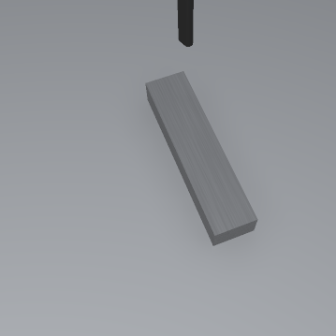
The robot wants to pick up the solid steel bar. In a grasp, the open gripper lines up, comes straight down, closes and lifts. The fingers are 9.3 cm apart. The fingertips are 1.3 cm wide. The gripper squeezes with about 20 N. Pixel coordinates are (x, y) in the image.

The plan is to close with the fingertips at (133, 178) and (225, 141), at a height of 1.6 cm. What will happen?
It's held firmly, and lifts cleanly.
